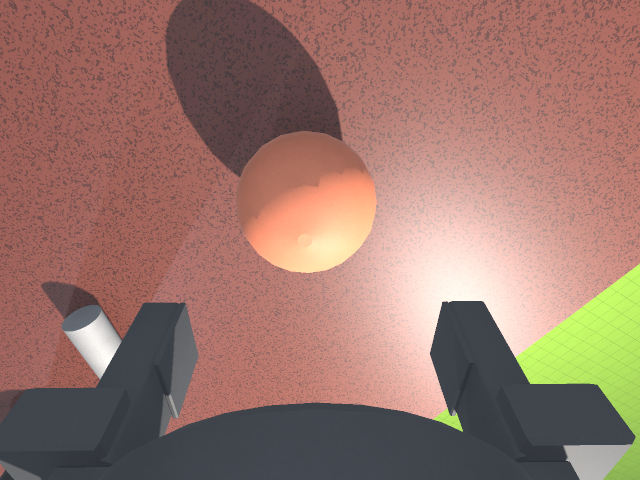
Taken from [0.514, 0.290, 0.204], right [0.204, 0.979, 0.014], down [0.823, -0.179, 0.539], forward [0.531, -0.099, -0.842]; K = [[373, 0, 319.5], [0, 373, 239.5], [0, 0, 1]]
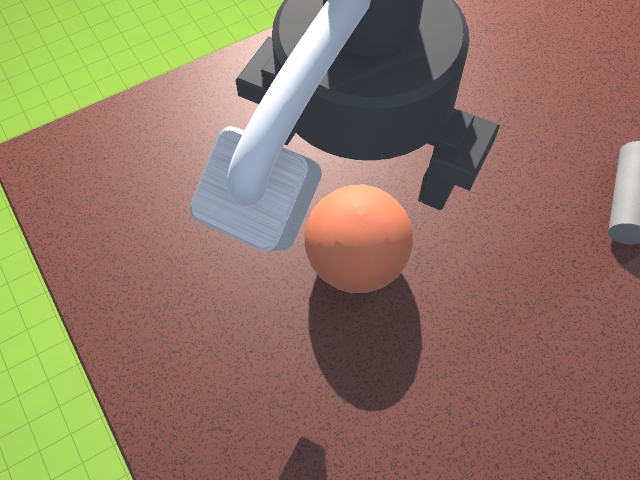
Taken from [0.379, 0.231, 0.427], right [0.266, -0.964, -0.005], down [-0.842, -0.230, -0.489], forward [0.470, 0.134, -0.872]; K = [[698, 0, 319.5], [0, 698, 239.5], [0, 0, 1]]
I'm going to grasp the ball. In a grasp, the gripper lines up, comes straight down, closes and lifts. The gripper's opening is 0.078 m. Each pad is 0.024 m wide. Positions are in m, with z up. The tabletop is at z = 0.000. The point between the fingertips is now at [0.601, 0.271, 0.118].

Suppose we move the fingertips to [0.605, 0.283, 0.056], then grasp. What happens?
A finger hits the ball on the way in.

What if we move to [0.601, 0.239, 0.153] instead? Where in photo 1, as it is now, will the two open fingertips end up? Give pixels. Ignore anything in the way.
[32, 452] and [343, 449]

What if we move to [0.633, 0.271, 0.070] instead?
[246, 300] and [410, 300]
